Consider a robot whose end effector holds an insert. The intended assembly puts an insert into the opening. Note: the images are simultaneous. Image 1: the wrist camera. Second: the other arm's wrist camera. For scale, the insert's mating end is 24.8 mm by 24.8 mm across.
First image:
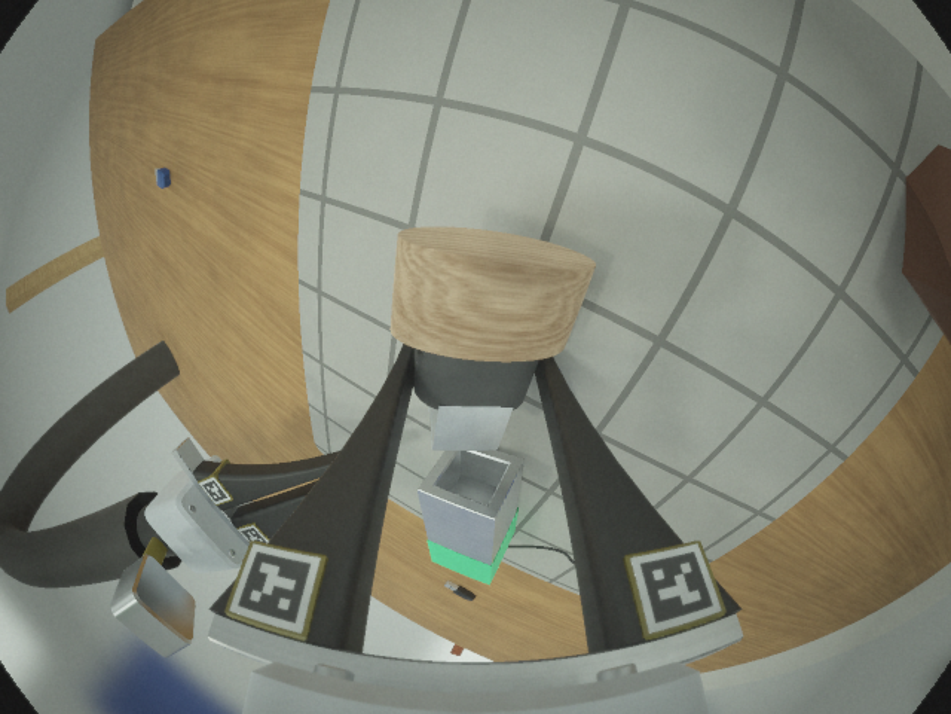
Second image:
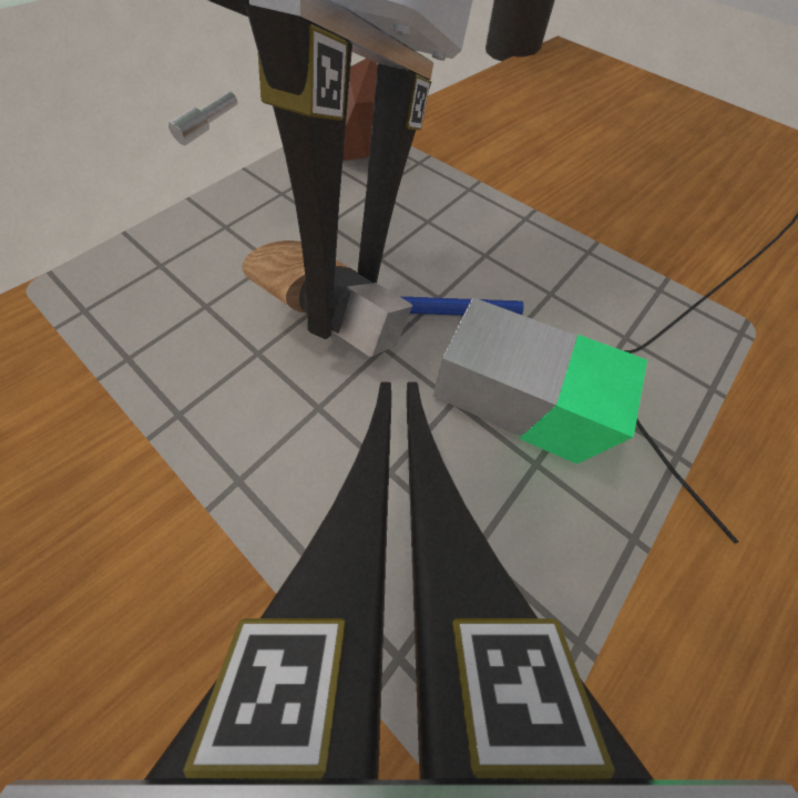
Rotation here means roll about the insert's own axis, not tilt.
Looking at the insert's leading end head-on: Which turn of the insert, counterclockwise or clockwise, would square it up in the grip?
Counterclockwise
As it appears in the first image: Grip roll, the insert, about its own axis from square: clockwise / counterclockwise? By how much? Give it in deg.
9 deg counterclockwise
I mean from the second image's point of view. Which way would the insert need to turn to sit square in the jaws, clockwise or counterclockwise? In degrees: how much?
9 deg counterclockwise
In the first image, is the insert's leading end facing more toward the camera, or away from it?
Away
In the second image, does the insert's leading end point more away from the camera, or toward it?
Toward
